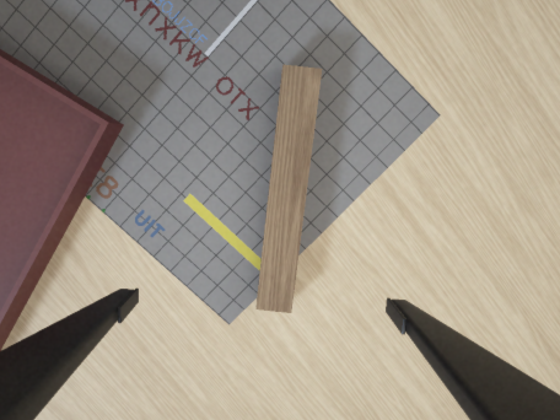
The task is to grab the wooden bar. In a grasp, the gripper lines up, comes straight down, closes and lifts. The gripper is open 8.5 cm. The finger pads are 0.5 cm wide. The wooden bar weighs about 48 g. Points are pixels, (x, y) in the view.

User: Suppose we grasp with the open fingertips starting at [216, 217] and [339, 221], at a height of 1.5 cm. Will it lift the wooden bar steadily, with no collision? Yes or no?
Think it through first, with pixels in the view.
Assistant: Way in: clear.
The fingers overlap it by 0.4 cm from their tips.
Width at the pads: 2.5 cm
Once gripped, the pads press on it about 5° from head-on.
Weight: about 48 g
Center of mass: [286, 193], 1.8 cm horizontally from the middle of where it's gripped
The pads can hold that.
Answer: Yes
